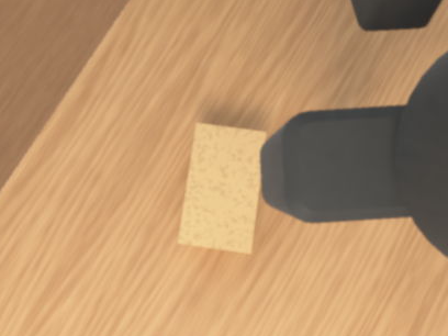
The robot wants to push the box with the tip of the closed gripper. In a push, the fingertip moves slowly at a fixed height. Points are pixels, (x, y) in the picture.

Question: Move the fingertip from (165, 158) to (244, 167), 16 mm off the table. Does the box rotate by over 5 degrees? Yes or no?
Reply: Yes
